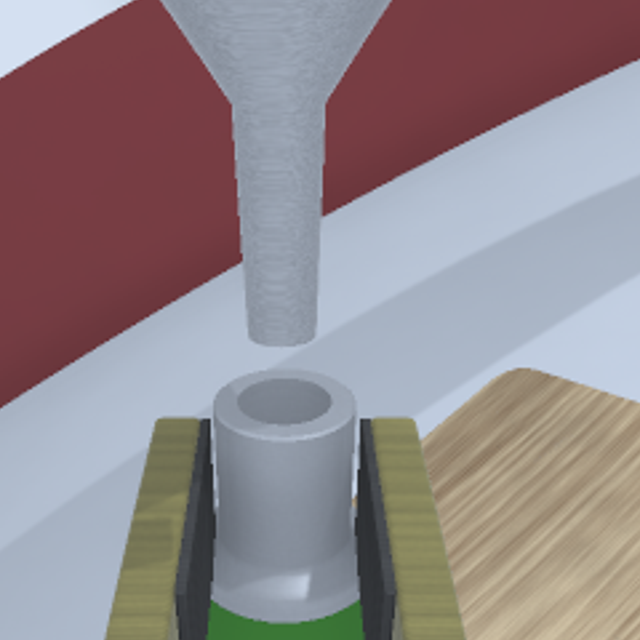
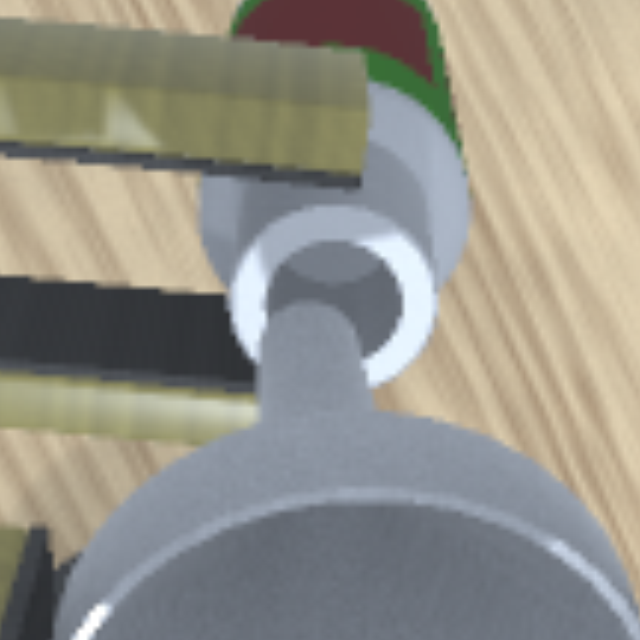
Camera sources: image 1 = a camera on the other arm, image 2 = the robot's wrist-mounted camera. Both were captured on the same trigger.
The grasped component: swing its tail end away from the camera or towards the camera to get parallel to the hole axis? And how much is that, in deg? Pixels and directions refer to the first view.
3° towards

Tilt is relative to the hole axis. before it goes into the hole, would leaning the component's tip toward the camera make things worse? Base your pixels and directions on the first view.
yes

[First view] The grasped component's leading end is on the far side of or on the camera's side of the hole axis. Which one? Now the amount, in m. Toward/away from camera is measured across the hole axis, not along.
0.0023 m to the camera's side

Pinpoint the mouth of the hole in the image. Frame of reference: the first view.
(284, 400)

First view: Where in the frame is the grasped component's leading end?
(282, 334)

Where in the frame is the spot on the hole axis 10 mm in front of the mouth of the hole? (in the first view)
(284, 334)

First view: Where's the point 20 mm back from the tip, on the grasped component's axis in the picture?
(279, 181)

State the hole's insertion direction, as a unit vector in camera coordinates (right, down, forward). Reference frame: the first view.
[0.00, 0.81, 0.59]

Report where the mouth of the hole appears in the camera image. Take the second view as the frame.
(333, 304)

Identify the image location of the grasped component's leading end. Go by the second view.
(308, 346)

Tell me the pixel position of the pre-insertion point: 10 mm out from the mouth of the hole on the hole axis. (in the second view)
(333, 347)

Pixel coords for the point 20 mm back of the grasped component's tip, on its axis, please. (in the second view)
(320, 448)

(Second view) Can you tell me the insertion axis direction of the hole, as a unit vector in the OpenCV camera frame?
[-0.03, -0.57, 0.82]

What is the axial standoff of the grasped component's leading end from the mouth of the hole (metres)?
0.0111

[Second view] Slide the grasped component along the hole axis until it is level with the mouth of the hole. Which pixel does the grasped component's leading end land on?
(309, 298)

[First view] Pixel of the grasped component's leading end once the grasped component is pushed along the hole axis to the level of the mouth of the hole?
(282, 409)

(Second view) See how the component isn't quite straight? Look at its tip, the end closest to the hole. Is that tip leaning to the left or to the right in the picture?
Left

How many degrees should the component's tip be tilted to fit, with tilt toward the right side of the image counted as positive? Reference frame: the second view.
3°
